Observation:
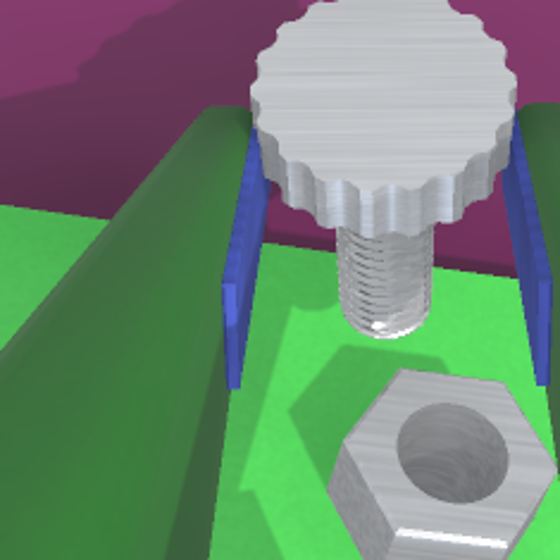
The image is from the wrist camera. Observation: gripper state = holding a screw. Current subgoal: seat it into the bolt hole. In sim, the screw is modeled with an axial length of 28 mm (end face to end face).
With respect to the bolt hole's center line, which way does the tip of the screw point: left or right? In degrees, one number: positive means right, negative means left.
9.8
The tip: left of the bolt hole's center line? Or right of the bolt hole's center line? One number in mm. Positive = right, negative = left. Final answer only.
-10
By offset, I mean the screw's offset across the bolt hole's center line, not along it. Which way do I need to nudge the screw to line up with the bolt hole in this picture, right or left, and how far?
Right, 10 mm
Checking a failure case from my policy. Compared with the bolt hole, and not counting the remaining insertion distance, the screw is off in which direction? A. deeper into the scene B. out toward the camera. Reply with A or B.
A
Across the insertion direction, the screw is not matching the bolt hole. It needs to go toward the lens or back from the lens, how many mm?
Toward the lens, 10 mm.
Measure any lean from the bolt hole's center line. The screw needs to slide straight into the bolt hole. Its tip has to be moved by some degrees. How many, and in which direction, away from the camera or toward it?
6.7 degrees, toward the camera.
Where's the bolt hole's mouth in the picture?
[452, 452]
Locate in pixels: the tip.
[385, 302]
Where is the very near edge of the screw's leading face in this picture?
[372, 339]
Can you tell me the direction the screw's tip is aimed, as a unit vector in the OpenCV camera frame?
[0.00, 0.64, 0.77]
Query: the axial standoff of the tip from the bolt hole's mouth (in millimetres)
2 mm
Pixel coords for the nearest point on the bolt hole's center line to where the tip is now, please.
[457, 440]
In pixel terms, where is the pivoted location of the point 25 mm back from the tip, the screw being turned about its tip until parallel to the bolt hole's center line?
[450, 104]
